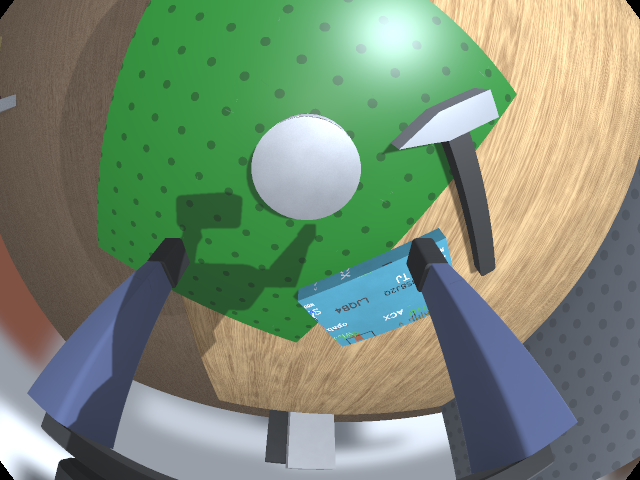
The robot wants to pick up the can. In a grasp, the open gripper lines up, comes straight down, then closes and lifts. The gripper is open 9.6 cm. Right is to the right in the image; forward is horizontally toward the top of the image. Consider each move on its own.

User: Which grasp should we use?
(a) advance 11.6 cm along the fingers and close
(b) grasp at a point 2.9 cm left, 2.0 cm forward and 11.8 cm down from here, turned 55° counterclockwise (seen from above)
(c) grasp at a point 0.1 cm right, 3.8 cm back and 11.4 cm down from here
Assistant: (a)

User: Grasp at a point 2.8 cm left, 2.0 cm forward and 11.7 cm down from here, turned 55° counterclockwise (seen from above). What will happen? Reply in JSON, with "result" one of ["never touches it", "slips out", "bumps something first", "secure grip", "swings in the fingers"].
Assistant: {"result": "slips out"}

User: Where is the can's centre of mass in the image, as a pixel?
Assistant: (306, 165)

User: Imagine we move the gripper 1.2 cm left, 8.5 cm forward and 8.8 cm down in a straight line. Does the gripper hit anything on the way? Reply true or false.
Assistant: false

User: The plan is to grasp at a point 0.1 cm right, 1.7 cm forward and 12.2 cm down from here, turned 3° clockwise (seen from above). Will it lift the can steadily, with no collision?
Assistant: Yes

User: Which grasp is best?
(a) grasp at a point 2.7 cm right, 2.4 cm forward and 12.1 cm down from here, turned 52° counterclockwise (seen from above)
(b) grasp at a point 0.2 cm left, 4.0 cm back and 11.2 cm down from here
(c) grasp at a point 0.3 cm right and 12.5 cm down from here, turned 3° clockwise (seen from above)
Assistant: (c)

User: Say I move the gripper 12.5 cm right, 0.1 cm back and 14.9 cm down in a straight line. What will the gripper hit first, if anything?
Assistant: The can

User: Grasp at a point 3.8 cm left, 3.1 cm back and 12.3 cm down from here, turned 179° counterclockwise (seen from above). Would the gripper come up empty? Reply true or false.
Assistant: true

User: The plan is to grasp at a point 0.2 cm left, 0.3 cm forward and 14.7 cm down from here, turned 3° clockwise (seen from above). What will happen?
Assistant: A finger hits the table on the way in.
